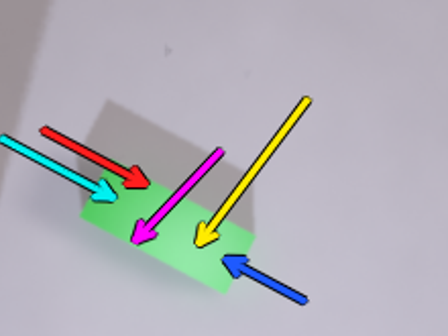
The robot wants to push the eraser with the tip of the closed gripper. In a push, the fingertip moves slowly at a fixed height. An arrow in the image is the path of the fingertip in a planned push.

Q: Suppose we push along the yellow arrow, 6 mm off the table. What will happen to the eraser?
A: It slides, and turns clockwise by about 30° (seen from above).
